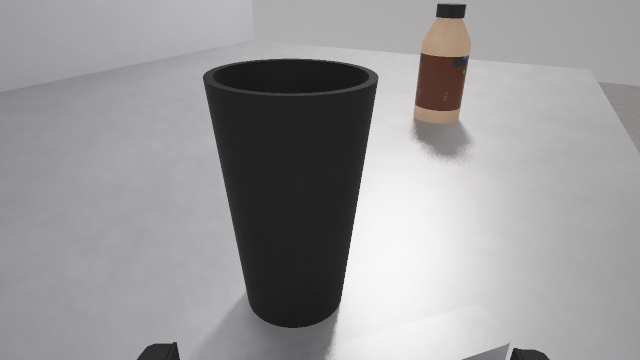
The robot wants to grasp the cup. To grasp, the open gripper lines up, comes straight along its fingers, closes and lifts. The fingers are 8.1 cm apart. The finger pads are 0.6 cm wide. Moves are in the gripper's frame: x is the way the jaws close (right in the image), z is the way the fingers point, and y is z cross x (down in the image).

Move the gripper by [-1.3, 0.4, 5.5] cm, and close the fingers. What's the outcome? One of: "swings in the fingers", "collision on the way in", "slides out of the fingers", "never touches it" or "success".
never touches it
